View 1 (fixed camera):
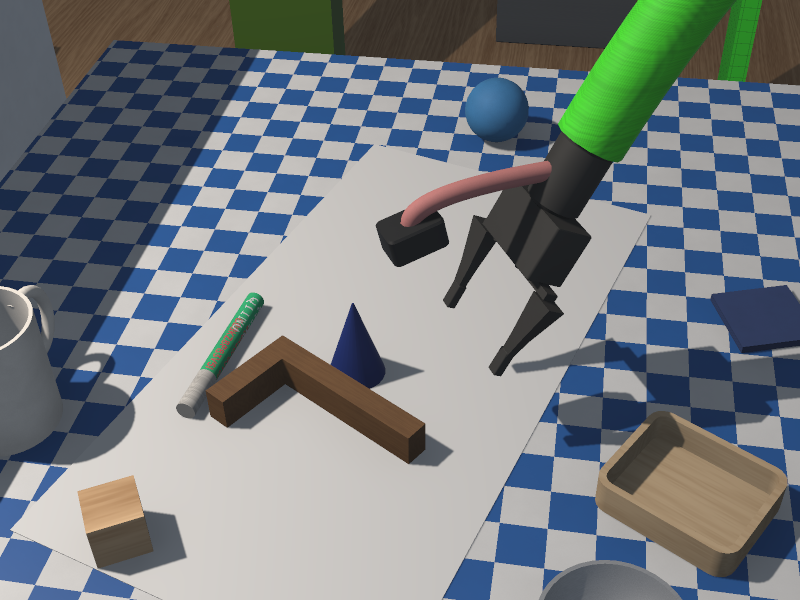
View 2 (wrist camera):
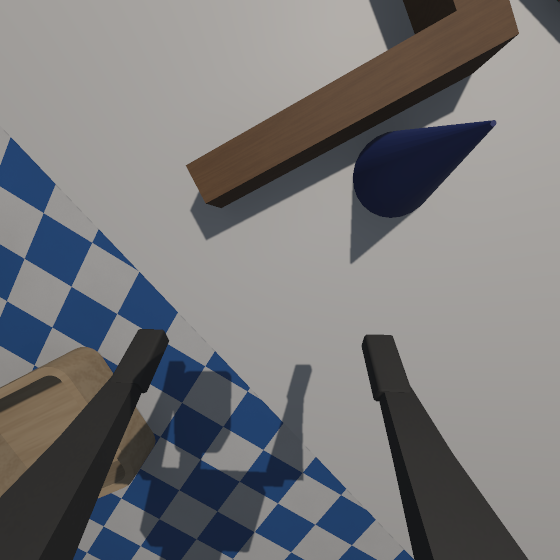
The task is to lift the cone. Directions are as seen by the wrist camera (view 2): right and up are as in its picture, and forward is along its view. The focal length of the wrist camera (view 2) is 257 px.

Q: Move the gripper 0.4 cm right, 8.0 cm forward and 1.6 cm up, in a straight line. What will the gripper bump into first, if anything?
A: The table

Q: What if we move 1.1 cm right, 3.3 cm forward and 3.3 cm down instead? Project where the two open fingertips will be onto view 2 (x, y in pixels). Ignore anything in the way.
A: (218, 387) and (363, 392)

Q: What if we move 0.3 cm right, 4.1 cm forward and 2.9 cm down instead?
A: (205, 372) and (342, 376)
